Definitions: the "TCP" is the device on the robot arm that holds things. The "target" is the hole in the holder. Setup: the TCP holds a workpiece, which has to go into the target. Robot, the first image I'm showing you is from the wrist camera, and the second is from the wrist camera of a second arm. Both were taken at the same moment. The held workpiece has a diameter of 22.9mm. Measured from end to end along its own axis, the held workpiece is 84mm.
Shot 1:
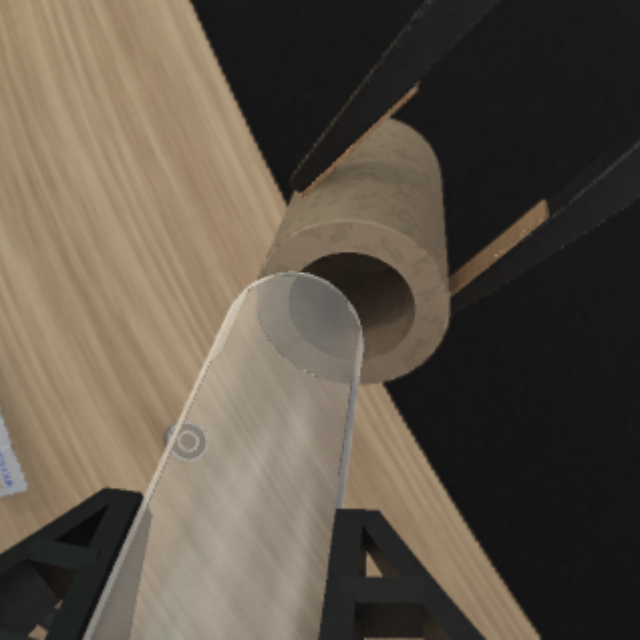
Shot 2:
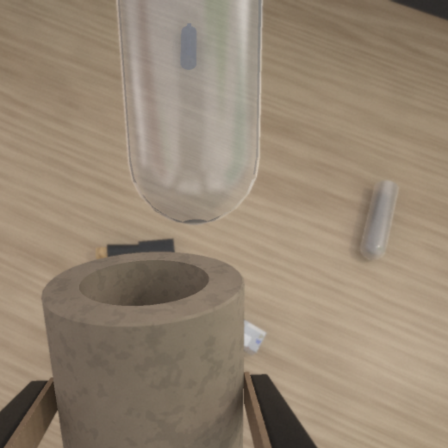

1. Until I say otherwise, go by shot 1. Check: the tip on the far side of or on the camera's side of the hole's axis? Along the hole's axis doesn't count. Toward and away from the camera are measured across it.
camera's side
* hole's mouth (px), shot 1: (351, 308)
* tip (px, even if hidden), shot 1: (302, 306)
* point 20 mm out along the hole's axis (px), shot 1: (341, 367)
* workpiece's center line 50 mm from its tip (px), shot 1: (245, 508)
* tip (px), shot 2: (195, 221)
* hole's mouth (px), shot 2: (144, 279)
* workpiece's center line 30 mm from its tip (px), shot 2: (190, 41)
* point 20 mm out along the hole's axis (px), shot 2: (137, 173)
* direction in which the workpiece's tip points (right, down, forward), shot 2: [0.03, 0.95, 0.30]
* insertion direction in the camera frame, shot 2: [0.03, 0.95, 0.30]
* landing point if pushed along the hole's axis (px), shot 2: (196, 277)
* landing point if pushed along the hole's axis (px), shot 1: (310, 278)
